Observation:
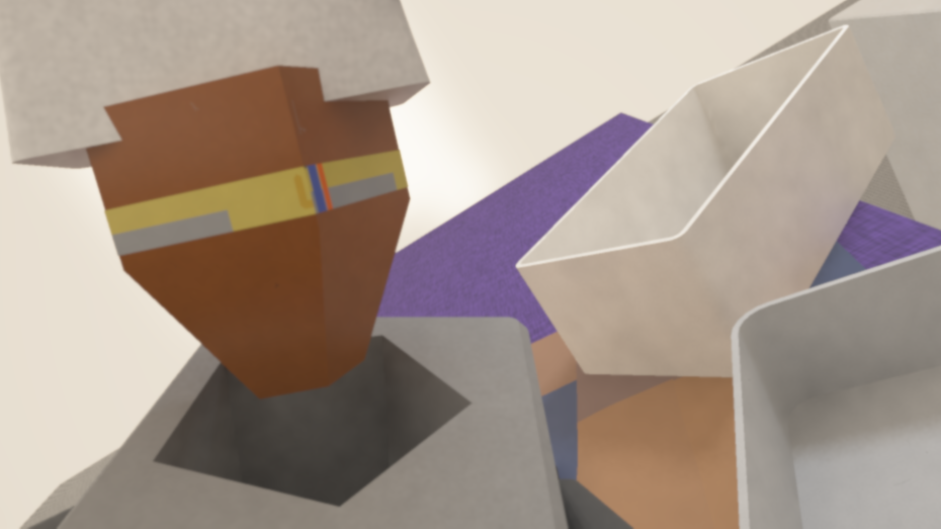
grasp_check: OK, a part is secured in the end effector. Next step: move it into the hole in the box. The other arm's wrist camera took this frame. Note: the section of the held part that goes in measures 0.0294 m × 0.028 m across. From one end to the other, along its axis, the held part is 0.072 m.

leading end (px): (308, 375)
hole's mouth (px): (317, 403)
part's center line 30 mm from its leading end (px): (235, 101)
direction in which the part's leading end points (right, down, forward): [0.21, 0.96, 0.17]
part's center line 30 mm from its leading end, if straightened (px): (280, 95)
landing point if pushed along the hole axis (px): (309, 389)
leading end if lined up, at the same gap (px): (316, 388)

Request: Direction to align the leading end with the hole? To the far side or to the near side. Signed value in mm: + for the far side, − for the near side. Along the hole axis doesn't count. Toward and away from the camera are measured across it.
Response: -3.0

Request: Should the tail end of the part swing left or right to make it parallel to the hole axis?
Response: right

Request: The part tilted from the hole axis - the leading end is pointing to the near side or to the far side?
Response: near side

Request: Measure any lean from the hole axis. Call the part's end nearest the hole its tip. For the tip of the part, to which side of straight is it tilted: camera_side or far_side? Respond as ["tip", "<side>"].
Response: ["tip", "camera_side"]

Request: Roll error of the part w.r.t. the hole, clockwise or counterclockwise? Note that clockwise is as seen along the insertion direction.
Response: counterclockwise

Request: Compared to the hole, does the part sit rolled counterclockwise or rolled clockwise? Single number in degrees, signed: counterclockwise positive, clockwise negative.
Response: 15.7
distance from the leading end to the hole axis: 3.0 mm
